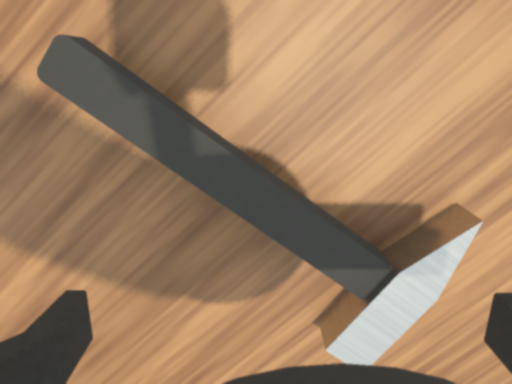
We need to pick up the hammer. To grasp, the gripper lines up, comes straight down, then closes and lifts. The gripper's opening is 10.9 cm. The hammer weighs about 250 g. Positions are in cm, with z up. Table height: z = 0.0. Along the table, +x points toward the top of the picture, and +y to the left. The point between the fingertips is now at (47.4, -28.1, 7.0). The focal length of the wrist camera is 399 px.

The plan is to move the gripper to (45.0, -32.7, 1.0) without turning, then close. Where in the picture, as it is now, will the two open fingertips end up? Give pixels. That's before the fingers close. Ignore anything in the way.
(256, 280) and (507, 281)

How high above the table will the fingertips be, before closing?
1.0 cm

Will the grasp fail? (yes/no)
no
